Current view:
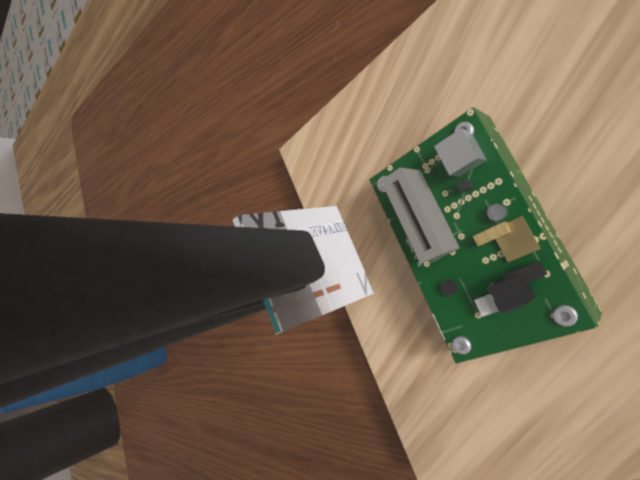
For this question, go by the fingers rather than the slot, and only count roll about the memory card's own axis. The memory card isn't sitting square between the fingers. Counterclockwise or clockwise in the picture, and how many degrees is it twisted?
Clockwise, 4°
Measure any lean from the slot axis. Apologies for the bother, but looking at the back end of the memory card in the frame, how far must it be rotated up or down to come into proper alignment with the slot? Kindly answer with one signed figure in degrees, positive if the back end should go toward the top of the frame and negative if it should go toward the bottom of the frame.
+2°
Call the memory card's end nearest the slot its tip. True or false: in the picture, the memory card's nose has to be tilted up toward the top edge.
False
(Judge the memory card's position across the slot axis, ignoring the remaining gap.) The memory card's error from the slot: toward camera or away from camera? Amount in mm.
Away from camera, 1 mm.
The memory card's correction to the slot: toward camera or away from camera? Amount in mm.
Toward camera, 1 mm.
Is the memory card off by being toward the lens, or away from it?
Away from the lens, 1 mm.
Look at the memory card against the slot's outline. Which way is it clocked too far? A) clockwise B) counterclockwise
A
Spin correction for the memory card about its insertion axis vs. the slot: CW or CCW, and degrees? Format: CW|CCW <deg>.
CCW 2
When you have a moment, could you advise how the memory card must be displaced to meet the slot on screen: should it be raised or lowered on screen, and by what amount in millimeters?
Raised, 8 mm
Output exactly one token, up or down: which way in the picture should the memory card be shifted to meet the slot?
up
